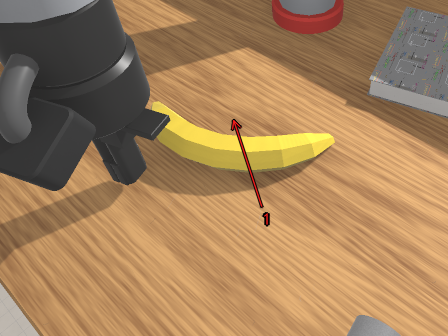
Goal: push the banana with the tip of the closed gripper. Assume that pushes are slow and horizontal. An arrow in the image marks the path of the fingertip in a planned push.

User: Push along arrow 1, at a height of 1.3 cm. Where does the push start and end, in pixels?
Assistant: From (261, 206) to (233, 120)

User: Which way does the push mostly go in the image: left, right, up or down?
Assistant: up

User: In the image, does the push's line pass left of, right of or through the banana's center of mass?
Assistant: Right of it

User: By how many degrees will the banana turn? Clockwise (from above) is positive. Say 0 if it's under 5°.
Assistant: -33
